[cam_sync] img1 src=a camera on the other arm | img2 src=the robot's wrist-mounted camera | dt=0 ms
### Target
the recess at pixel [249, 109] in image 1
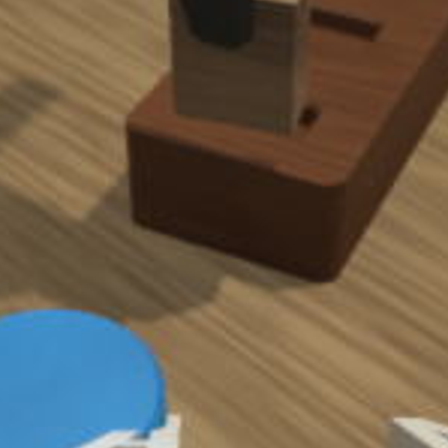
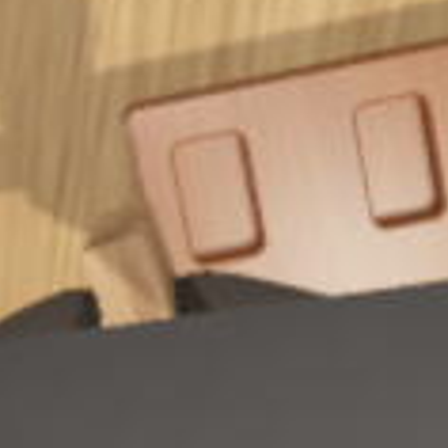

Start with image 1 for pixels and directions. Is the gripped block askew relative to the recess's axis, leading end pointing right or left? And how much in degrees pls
0°
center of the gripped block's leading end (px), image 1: (240, 106)
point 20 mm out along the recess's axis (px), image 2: (230, 219)
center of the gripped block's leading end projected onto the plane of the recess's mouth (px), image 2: (139, 245)
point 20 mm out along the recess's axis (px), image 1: (251, 12)
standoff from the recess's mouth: 12.0 mm
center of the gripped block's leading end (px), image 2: (141, 259)
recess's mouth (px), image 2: (218, 199)

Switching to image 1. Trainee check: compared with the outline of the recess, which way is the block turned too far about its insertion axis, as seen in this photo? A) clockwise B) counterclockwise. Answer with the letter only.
B

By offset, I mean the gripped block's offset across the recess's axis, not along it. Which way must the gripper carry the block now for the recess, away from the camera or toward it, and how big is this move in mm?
Away from the camera, 16.6 mm.

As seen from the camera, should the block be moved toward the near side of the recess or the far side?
far
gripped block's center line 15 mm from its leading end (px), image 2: (136, 283)

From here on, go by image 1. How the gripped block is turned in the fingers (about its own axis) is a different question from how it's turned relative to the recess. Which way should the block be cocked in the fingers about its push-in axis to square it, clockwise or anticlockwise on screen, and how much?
clockwise, 12°

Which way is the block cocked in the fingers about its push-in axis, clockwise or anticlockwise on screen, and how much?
anticlockwise, 12°
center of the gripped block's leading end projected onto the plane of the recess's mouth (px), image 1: (239, 165)
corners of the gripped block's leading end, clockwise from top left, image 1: (192, 77), (307, 99), (291, 137), (172, 114)

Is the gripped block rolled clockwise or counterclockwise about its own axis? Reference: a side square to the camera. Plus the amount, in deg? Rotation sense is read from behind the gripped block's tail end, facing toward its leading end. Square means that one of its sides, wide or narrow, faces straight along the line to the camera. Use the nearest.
16° clockwise
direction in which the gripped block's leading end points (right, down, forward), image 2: [0.07, -0.17, 0.98]

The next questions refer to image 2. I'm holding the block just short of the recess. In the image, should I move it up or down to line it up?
up

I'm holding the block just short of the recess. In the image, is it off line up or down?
down
